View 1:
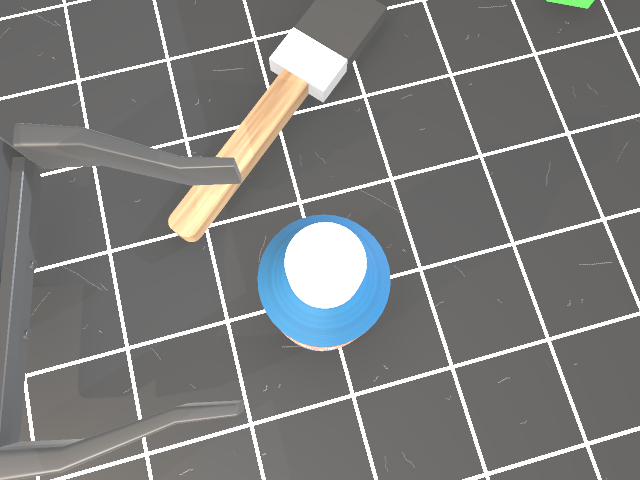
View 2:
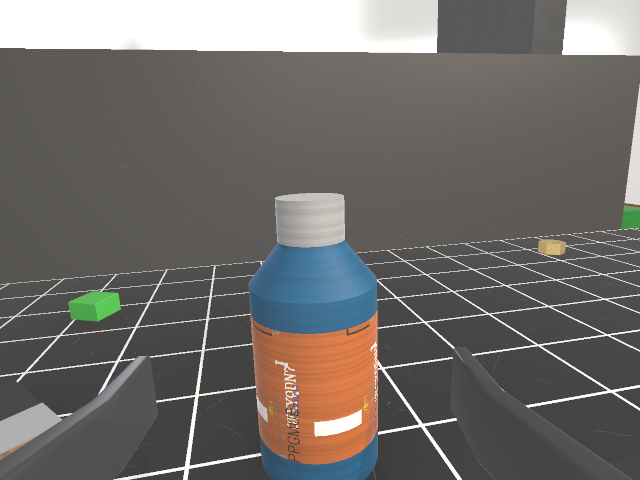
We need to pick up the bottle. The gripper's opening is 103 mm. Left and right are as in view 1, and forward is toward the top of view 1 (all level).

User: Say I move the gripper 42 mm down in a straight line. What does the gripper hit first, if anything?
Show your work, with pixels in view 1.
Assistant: Path of the gripper's tip: (239, 283) to (250, 295)
Height above the table: 58 mm to 15 mm
After 32 mm, the body of the gripper hits the table at (65, 204).
Answer: The table
